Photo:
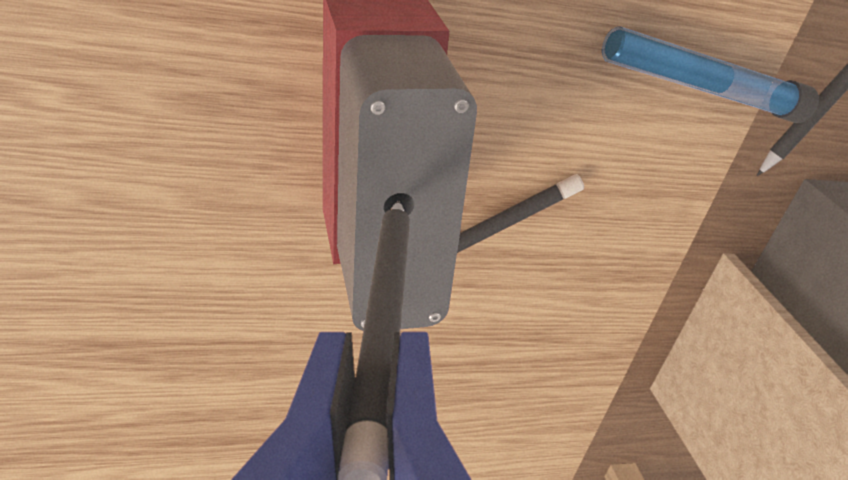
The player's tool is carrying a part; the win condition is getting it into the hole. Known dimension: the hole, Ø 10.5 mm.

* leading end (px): (398, 202)
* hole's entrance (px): (399, 206)
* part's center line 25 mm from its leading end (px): (394, 236)
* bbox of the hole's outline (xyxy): [383, 192, 414, 219]
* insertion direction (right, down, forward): [-0.23, -0.59, 0.78]
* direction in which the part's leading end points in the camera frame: [0.01, -0.46, 0.89]
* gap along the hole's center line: 1.4 mm
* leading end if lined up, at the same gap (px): (399, 208)
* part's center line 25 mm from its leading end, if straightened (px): (414, 247)
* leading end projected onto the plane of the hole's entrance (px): (397, 199)
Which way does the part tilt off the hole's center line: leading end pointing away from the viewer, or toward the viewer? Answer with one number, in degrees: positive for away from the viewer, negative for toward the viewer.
13.1
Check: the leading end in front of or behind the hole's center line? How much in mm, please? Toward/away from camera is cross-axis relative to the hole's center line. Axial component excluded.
2.6 mm in front
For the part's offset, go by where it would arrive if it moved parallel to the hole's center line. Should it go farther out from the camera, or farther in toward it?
Farther out from the camera, 2.6 mm.
